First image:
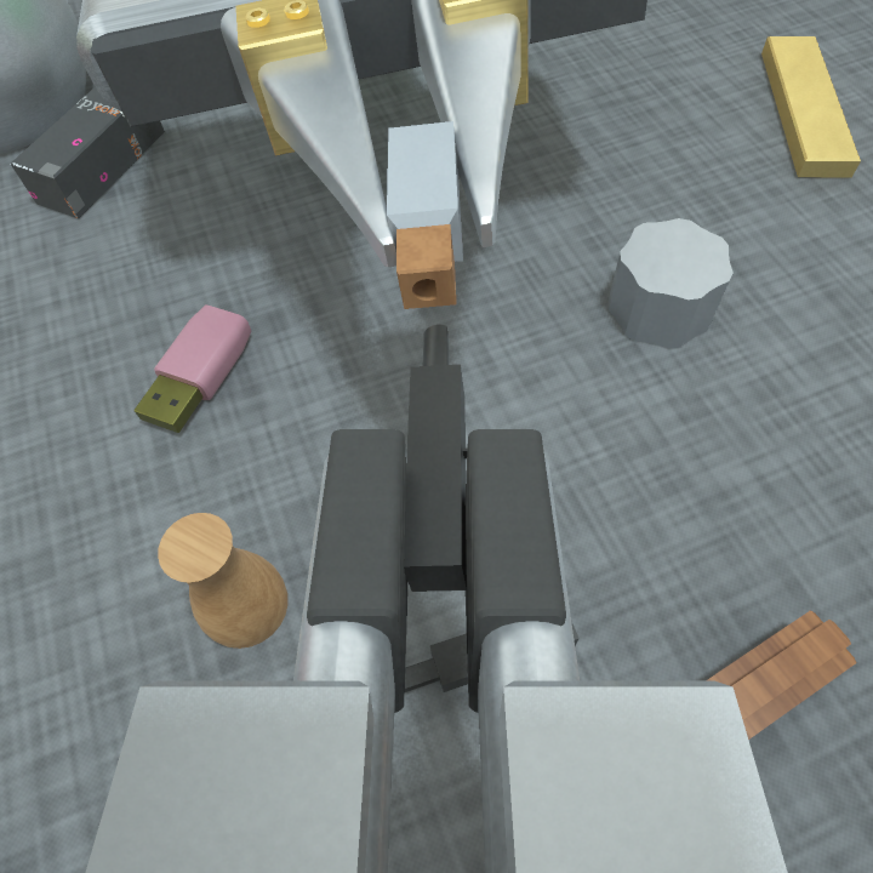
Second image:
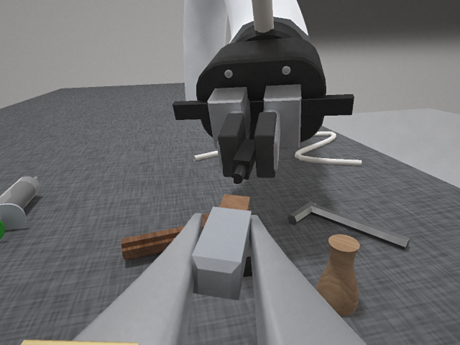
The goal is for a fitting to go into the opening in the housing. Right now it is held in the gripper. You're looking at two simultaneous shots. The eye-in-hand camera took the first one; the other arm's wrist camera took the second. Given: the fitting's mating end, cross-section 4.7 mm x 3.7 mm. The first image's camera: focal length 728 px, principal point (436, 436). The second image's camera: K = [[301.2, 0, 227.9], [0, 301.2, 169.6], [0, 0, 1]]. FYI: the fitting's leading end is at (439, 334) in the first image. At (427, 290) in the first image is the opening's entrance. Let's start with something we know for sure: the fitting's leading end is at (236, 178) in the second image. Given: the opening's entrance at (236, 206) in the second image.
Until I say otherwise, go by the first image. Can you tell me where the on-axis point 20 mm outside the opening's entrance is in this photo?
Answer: (429, 387)

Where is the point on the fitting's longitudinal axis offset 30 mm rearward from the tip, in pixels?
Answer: (436, 514)

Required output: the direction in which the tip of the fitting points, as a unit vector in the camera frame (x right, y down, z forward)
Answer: [0.01, -0.85, 0.53]

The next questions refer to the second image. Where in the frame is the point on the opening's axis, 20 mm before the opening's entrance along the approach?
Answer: (243, 182)

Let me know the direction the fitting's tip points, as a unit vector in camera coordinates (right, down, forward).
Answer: [-0.21, 0.39, -0.90]

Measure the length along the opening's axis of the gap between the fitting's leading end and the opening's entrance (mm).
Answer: 13.4 mm

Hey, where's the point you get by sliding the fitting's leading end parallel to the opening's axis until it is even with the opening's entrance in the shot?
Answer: (231, 194)

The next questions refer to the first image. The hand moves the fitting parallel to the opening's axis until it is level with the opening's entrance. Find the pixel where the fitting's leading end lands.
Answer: (437, 269)

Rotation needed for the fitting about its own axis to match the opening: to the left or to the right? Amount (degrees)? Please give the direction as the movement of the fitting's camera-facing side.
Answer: 0°

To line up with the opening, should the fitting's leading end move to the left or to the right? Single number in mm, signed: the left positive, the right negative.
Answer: 1.7

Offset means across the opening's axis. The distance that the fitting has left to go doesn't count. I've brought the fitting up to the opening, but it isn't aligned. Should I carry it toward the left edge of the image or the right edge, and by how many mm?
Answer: The left edge, 1.7 mm

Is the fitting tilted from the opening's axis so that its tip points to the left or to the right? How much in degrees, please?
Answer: right, 2°

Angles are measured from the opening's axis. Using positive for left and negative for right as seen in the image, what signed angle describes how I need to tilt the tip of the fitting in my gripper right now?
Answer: 2°

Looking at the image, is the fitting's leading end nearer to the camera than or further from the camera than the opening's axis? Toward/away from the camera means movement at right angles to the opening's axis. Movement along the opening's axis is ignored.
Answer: nearer

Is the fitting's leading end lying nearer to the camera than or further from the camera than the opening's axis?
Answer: nearer
